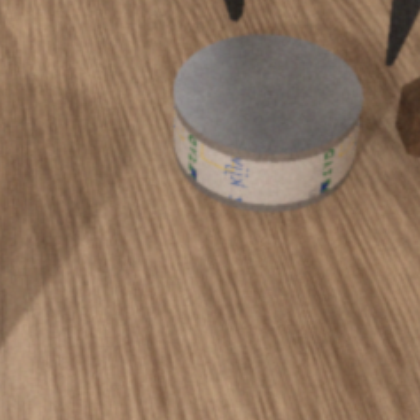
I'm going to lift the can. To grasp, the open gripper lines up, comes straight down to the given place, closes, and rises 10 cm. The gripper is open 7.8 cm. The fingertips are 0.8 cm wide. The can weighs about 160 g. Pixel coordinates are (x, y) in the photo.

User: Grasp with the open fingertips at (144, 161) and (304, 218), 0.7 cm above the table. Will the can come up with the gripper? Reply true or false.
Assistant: false
